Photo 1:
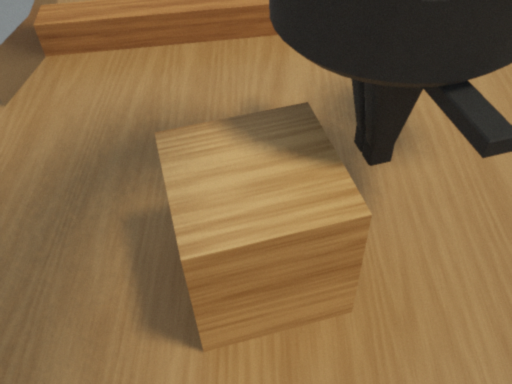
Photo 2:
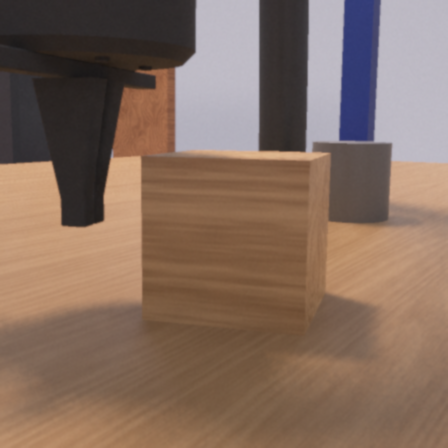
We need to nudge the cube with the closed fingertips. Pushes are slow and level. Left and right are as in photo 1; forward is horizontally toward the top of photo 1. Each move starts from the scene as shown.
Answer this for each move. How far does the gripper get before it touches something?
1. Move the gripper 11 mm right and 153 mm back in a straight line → All the way
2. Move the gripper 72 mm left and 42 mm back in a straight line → About 19 mm
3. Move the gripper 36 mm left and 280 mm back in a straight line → About 48 mm
